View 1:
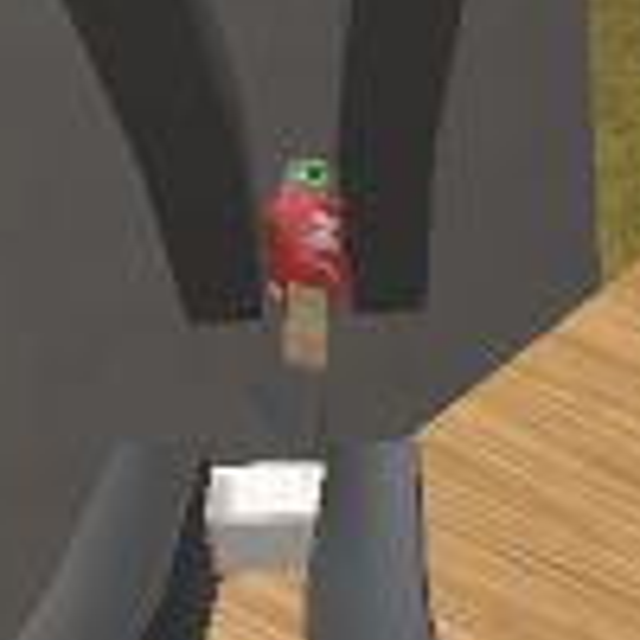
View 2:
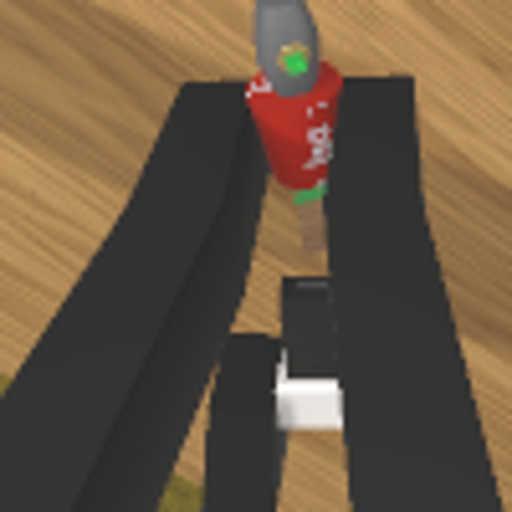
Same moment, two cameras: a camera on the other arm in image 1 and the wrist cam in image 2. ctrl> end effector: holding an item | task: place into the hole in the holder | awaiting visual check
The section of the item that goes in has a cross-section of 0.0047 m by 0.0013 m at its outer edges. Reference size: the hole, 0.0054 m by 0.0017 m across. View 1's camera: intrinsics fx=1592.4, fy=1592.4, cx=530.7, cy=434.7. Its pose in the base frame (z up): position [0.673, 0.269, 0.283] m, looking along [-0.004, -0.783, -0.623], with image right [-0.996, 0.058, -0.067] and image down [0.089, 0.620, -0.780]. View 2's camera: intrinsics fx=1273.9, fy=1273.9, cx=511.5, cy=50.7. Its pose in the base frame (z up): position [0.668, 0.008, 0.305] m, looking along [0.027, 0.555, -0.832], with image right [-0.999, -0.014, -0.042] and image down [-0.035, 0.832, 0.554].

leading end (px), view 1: (304, 365)
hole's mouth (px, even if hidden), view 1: (285, 401)
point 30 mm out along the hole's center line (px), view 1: (301, 257)
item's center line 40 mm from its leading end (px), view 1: (306, 174)
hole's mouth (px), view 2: (311, 287)
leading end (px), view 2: (320, 248)
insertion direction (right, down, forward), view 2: [-0.02, 0.84, 0.54]
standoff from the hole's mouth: 7 mm
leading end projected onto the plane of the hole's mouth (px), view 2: (324, 286)
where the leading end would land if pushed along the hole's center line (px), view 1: (301, 402)
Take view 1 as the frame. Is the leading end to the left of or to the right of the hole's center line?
right
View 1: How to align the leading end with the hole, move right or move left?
left
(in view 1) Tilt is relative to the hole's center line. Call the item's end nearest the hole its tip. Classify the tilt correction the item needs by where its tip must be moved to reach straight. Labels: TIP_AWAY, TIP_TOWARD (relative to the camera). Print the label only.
TIP_TOWARD
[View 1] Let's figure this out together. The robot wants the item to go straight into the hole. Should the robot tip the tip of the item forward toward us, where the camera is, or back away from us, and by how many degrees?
Forward toward us, 3 degrees.
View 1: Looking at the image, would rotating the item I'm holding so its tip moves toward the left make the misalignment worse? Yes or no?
No
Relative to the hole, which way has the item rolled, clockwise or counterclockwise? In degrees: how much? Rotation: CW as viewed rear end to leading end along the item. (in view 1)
Can't tell exactly from this view: probably between 11 degrees counterclockwise and 54 degrees counterclockwise. I'd look again from closer, or from another side.
